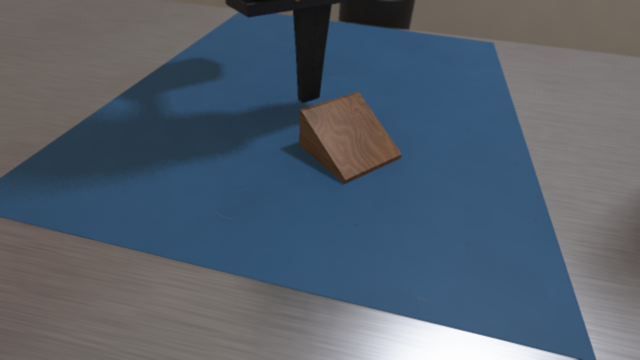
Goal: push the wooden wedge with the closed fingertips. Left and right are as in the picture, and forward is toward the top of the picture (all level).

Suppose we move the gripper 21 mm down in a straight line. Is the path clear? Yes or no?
No
